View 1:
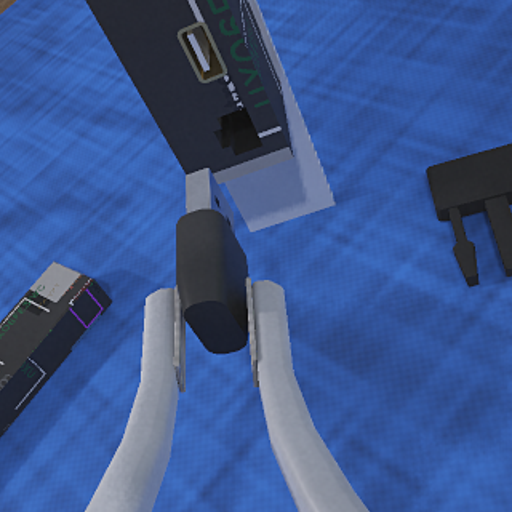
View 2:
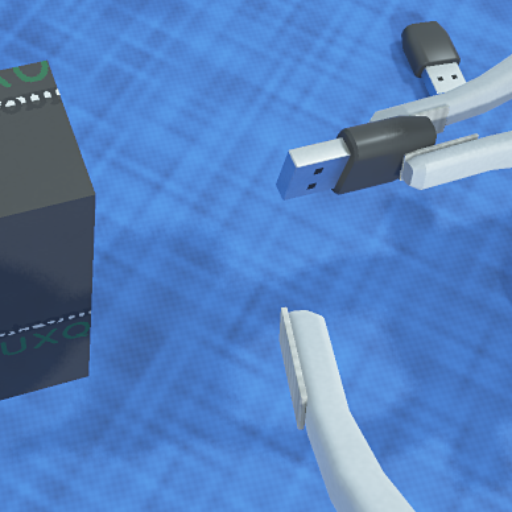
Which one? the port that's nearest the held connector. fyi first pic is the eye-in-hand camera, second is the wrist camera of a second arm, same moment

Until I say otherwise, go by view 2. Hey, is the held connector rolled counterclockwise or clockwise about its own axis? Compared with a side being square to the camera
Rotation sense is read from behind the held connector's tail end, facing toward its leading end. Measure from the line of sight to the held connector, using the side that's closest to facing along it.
clockwise
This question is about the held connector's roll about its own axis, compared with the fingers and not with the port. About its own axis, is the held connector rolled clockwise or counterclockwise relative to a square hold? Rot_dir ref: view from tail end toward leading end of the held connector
counterclockwise
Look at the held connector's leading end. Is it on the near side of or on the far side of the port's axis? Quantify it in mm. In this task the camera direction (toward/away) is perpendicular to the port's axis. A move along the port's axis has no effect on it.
near side, 0.1 mm
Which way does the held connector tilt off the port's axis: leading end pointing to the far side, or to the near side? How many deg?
0°
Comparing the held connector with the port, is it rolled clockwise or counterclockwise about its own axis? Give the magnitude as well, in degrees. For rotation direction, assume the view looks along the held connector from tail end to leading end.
0°
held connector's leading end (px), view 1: (210, 194)
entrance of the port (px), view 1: (202, 53)
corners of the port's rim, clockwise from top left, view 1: (180, 33), (202, 24), (224, 72), (203, 80)
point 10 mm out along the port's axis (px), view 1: (204, 79)
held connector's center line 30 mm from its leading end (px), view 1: (216, 325)
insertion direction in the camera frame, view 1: [-0.03, -0.75, 0.66]
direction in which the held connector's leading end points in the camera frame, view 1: [-0.02, -0.76, 0.65]
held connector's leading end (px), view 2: (285, 176)
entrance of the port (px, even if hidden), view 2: (66, 230)
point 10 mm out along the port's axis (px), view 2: (114, 218)
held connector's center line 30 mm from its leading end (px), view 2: (417, 144)
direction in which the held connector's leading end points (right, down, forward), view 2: [-0.96, 0.25, -0.14]
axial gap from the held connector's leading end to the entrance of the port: 46.8 mm
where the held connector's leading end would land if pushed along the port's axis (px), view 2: (66, 230)
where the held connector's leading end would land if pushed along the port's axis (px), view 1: (202, 53)
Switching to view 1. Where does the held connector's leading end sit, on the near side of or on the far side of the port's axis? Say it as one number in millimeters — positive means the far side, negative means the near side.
-0.1
